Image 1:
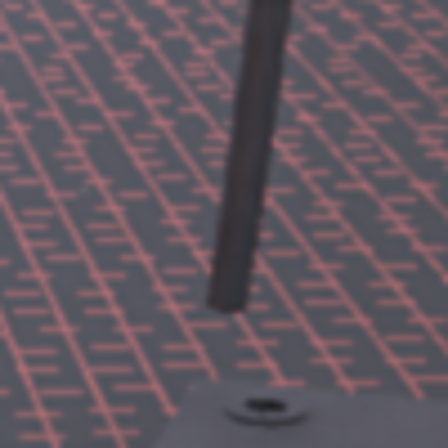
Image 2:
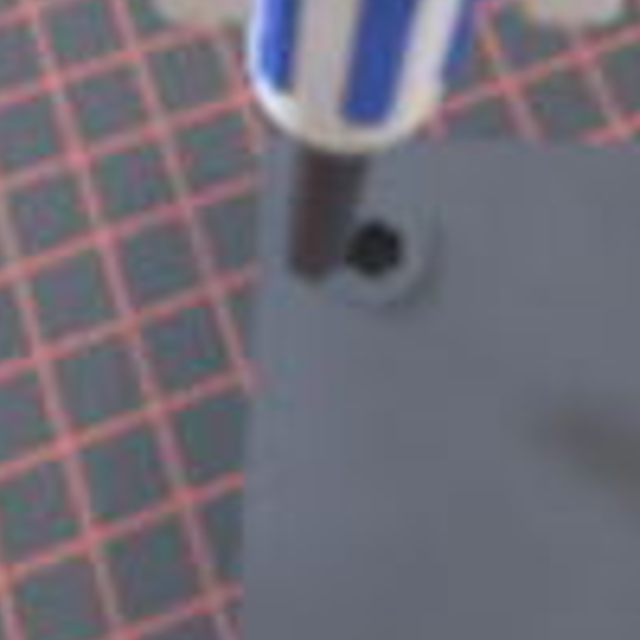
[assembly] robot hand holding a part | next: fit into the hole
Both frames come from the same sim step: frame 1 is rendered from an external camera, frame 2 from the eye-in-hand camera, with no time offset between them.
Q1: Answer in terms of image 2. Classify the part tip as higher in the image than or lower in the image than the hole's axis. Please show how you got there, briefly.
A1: Leading end at (315, 253), hole at (373, 249)
Gap along the axis ≈ 17.5 mm
Pushed straight in, it lands at (321, 291)
Its miss has a component of 43.3 px down in the image
Scale that way ≈ 8.69 px/mm
Offset = 43.3 / 8.69 = 5.0 mm
Answer: Lower
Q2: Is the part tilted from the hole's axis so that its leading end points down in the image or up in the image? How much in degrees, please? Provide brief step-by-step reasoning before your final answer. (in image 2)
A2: Leading end at (315, 253)
50 mm back along its center line: (345, 79)
If it were straight, that would be at (290, 94)
The difference has a component of 16.9 px up in the image
At about 11.81 px/mm, that's 16.9 / 11.81 = 1.4 mm
Its top leans asin(1.4 / 50) = 2° that way, so its leading end points down in the image
Answer: 2 degrees down
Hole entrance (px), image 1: (265, 405)
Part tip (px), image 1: (227, 308)
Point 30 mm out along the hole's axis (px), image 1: (273, 226)
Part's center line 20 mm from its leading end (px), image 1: (243, 186)
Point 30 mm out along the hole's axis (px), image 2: (370, 172)
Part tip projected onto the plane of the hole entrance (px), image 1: (222, 412)
